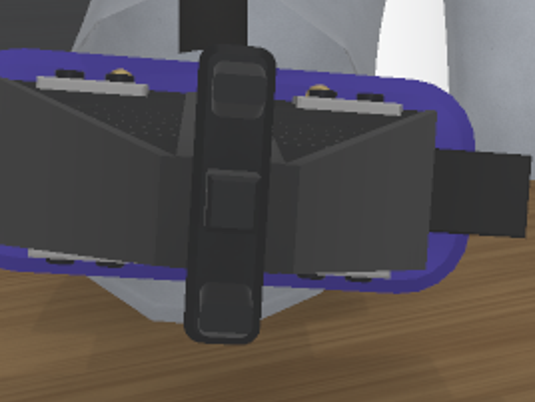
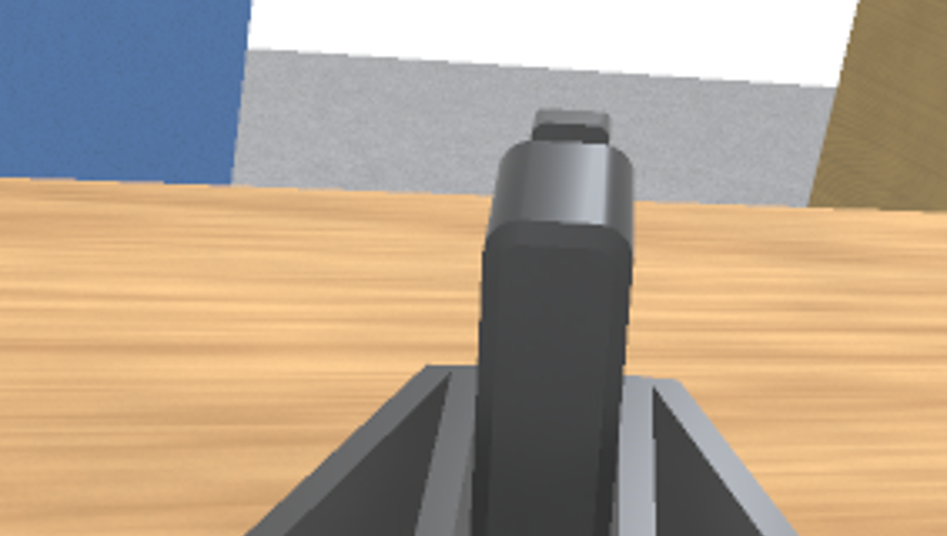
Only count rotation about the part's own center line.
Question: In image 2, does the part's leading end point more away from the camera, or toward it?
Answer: Away
